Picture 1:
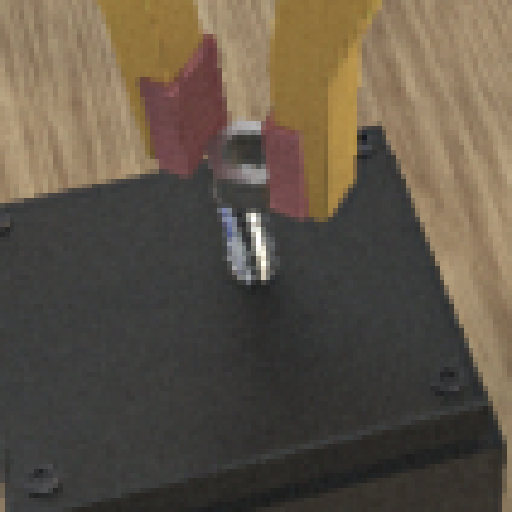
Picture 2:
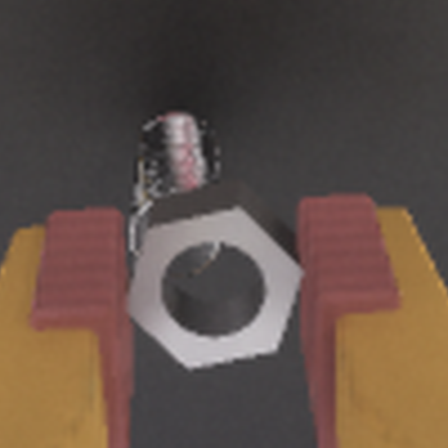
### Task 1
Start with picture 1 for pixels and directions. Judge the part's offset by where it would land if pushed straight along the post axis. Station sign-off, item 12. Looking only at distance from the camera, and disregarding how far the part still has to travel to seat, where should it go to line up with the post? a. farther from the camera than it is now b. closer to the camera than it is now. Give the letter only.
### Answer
a

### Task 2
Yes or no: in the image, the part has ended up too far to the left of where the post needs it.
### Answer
No
